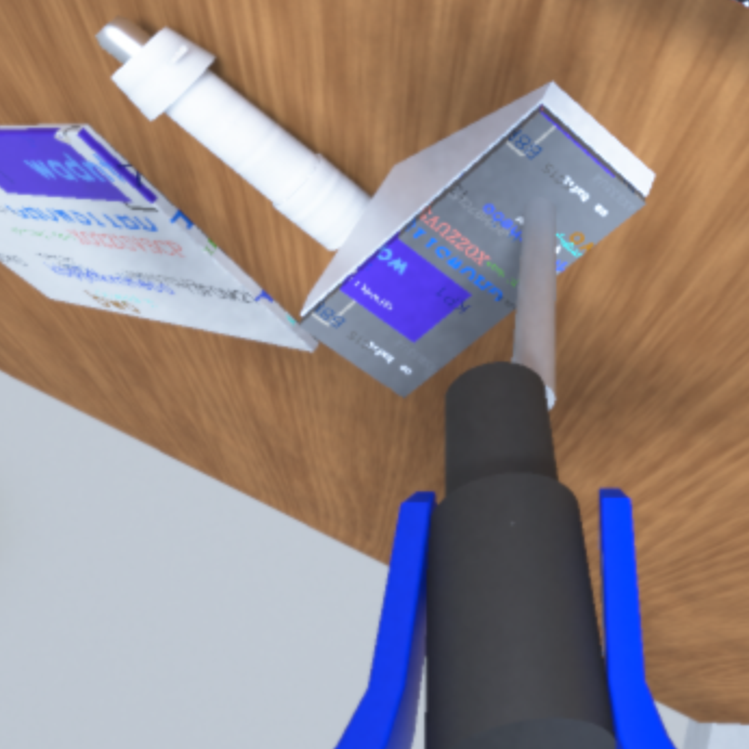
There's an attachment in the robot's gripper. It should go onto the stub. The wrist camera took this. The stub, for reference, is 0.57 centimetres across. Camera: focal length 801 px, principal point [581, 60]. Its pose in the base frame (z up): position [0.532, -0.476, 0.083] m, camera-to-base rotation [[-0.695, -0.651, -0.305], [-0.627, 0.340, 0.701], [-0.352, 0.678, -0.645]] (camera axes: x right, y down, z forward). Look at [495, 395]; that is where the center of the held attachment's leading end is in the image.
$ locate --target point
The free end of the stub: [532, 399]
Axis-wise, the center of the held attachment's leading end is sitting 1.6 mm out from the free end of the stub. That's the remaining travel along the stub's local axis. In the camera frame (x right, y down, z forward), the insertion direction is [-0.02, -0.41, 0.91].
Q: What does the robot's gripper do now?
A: Swing the attachment's rear end 7.9° left and 3.7° towards the camera, pivoting on its leading end. Shift the attachment 4.5 mm right and 1.9 mm away from the camera. Then slide it straight on.

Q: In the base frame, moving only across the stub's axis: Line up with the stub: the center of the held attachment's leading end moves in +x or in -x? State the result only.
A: -x

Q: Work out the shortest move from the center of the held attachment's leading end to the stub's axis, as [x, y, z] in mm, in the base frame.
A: [-4.7, -1.3, -0.8]

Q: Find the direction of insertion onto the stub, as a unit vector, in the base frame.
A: [0.00, 0.52, -0.86]

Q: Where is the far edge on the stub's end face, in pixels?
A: [530, 415]

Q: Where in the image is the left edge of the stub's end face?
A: [509, 398]

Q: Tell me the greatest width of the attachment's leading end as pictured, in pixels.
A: 102

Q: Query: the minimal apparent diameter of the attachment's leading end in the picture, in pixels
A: 69

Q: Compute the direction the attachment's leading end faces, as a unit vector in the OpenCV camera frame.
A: [-0.15, -0.47, 0.87]

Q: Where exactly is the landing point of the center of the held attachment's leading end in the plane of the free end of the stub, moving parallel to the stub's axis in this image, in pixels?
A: [496, 385]

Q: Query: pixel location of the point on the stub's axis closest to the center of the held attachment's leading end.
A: [531, 409]

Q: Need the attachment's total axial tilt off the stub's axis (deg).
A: 8.7
